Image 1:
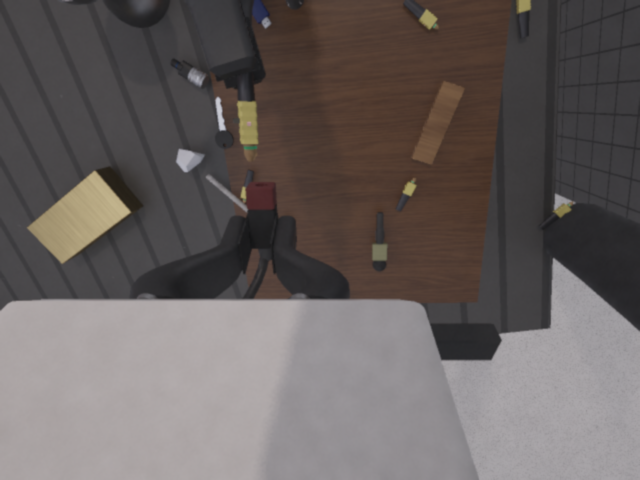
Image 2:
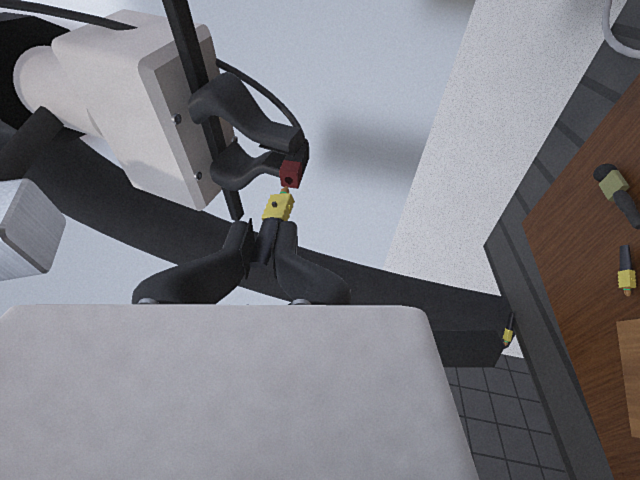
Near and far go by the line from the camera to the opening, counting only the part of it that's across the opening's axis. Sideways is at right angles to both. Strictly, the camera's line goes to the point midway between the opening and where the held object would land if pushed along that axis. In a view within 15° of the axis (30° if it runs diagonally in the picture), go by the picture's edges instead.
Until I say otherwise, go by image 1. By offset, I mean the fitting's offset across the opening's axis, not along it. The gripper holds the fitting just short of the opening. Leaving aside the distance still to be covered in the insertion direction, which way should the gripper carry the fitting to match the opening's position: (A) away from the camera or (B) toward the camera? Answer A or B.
B

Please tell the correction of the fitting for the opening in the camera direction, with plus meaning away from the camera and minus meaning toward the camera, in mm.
-2.1 mm

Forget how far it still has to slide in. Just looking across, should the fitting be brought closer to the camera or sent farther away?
closer

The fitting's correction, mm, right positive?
3.0 mm

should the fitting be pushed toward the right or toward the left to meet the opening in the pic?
toward the right

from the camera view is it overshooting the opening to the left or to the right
to the left
